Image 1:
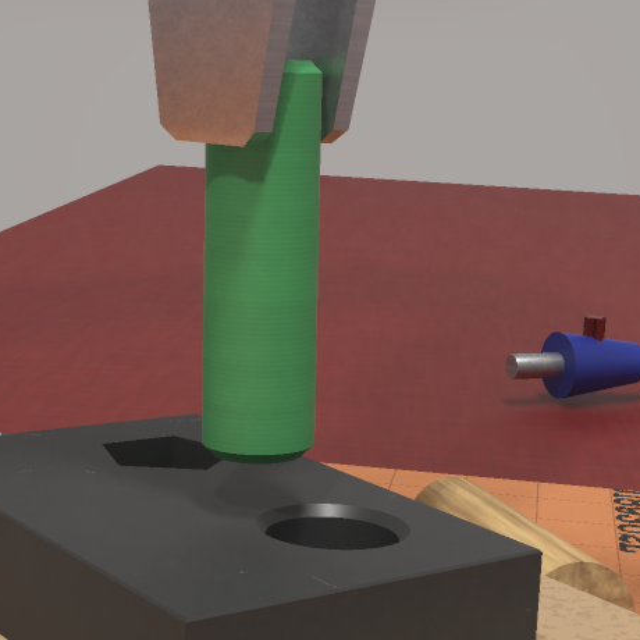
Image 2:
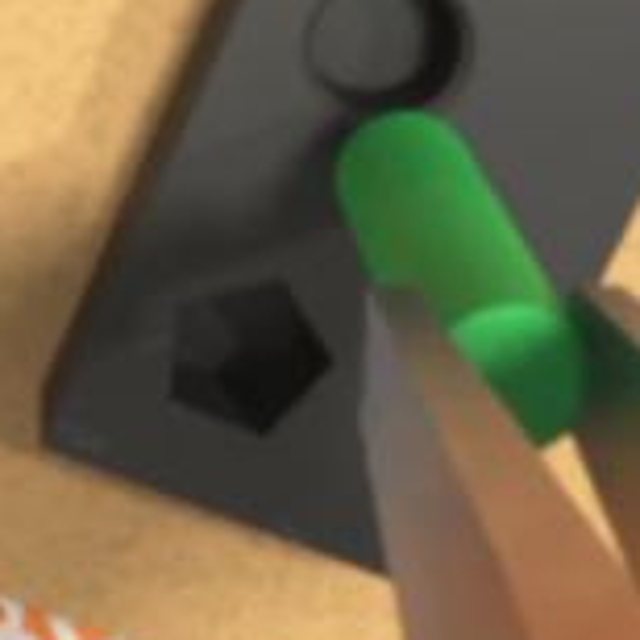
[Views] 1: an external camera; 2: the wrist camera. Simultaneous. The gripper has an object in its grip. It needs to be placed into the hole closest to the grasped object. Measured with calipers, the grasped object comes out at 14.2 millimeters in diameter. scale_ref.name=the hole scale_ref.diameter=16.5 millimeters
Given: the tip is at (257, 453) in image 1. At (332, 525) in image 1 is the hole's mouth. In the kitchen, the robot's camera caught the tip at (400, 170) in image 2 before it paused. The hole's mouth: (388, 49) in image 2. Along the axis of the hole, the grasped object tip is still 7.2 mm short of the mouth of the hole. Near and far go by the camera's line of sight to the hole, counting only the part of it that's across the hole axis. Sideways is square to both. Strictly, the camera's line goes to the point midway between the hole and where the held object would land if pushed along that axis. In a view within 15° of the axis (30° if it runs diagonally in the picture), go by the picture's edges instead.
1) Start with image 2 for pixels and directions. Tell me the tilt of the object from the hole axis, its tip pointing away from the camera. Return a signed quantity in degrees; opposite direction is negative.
-2

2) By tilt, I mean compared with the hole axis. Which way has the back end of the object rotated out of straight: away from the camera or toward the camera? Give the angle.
Away from the camera, 2°

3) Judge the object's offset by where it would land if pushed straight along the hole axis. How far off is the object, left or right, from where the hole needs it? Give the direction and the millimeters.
5.4 mm left

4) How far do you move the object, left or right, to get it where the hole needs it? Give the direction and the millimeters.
5.4 mm right

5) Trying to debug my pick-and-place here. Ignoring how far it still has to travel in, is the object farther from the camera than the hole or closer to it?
Farther

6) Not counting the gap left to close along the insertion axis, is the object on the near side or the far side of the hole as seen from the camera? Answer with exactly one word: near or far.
far
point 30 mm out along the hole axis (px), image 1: (347, 284)
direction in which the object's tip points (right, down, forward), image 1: [-0.02, 0.99, 0.10]
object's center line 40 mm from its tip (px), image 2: (487, 341)
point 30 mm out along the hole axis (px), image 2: (444, 139)
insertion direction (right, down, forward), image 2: [0.00, -0.20, 0.98]
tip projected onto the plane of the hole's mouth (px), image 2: (388, 147)
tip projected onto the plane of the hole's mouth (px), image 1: (254, 509)
